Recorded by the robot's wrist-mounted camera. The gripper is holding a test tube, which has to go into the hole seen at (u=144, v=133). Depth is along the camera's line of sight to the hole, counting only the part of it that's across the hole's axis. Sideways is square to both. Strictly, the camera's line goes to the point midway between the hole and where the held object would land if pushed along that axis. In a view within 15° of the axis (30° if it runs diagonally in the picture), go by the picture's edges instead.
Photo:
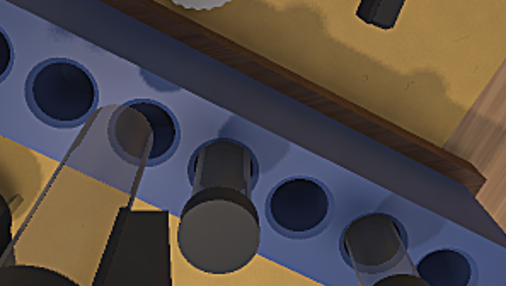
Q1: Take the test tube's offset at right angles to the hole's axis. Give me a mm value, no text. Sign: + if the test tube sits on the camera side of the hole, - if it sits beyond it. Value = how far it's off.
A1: 11.0
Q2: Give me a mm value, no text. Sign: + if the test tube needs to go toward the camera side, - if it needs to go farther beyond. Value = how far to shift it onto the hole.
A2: -11.0
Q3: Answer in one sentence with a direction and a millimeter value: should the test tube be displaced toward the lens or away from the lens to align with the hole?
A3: It should be displaced 11.0 mm away from the lens.
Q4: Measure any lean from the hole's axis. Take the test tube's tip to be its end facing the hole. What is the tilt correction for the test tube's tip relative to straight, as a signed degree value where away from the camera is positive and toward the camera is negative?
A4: +4.0°
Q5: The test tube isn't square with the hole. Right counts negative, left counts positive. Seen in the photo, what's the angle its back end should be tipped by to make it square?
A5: 2.1°
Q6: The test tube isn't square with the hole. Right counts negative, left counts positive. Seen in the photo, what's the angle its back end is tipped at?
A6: -2.1°
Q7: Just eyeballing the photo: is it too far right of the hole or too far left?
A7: It's too far left.
